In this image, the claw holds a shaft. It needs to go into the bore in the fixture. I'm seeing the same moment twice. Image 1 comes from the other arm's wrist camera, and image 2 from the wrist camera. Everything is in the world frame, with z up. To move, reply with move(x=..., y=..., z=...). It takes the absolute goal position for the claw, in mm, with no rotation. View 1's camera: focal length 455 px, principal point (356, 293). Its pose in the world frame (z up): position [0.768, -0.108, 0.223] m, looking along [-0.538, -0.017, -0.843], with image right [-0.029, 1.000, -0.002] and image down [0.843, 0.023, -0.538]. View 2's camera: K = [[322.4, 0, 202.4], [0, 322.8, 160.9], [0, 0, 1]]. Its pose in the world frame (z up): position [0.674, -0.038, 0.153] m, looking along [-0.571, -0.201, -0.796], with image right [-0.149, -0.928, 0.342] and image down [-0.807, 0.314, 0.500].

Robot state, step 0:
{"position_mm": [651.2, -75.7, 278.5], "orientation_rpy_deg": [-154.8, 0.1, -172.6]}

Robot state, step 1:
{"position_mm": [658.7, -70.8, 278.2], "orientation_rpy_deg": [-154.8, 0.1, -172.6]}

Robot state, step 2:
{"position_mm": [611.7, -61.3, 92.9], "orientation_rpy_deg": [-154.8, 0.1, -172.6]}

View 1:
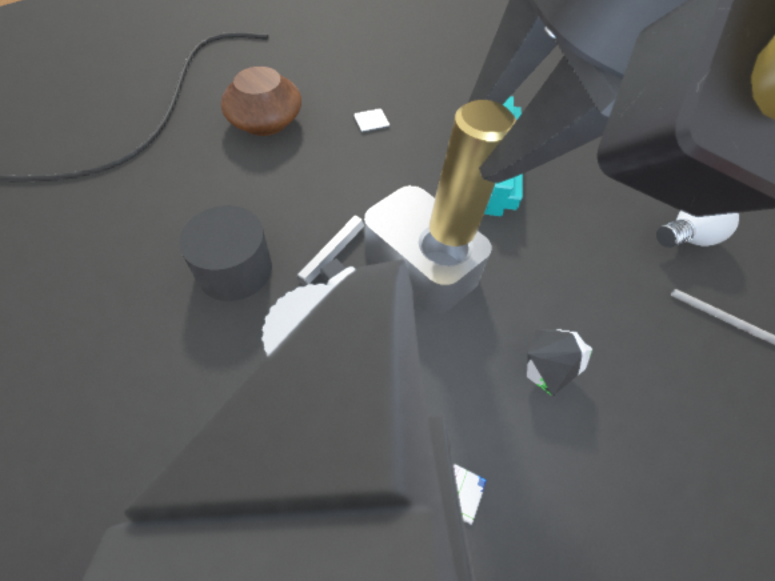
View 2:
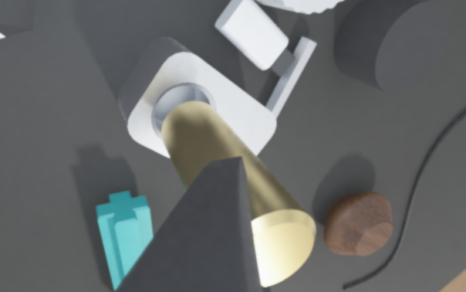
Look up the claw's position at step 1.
[658.7, -70.8, 278.2]
